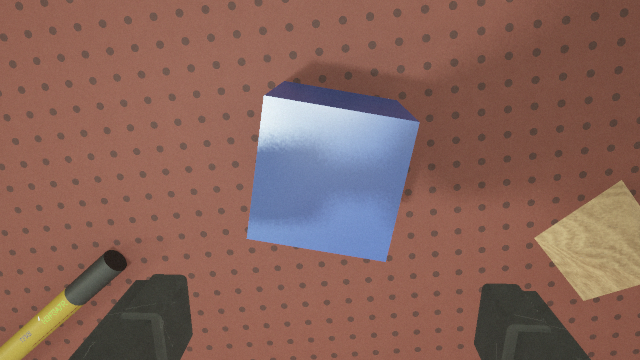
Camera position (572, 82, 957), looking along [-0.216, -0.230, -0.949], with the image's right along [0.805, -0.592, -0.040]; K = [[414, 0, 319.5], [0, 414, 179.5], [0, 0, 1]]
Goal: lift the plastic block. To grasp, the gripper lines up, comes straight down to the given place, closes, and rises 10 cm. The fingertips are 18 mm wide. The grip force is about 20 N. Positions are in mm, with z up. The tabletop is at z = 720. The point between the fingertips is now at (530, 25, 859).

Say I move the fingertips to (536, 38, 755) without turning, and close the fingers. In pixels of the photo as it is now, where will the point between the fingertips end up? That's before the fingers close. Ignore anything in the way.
(330, 161)

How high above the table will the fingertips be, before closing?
35 mm

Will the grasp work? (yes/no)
yes

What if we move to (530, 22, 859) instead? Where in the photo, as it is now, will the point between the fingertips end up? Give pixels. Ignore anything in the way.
(337, 317)

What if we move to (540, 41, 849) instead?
(326, 234)

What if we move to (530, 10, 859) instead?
(362, 346)

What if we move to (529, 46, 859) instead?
(284, 256)
